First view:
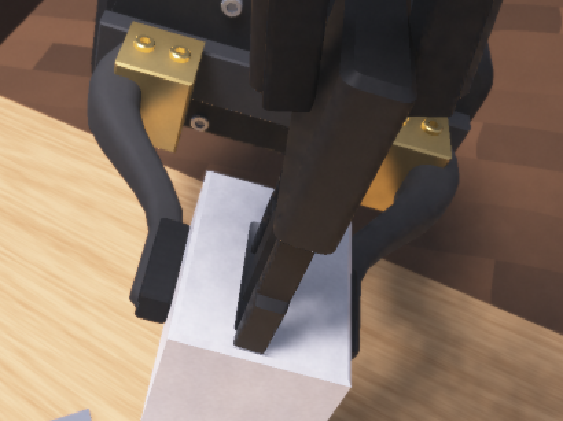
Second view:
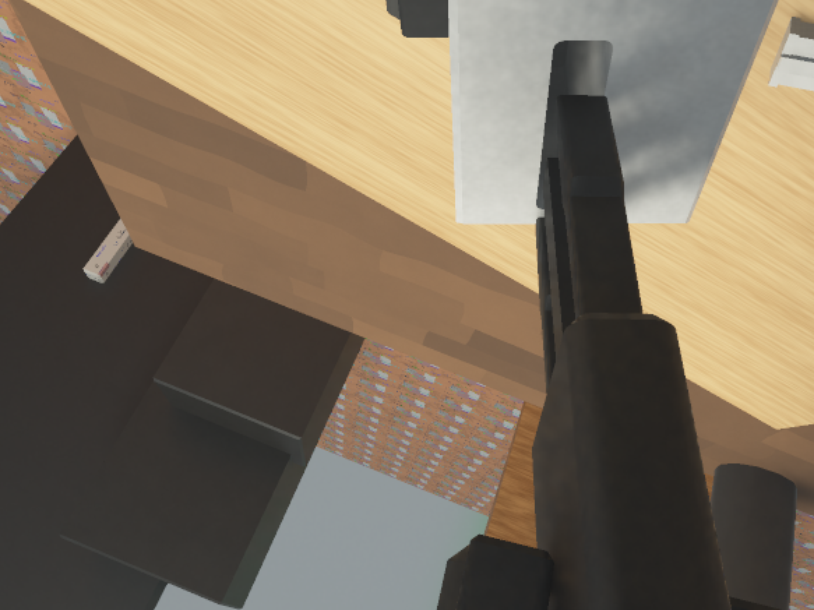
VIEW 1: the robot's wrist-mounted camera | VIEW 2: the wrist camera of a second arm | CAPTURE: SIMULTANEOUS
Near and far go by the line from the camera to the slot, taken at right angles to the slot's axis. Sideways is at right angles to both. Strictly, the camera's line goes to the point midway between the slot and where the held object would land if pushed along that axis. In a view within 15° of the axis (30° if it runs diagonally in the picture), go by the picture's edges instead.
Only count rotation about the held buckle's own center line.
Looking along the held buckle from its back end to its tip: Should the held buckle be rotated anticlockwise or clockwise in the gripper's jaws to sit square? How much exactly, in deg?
6° anticlockwise

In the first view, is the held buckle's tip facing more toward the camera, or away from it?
Away

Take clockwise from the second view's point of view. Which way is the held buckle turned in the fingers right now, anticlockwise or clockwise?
Clockwise

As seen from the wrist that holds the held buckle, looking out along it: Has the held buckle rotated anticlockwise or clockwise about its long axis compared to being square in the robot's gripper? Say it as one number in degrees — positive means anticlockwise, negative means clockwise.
-6
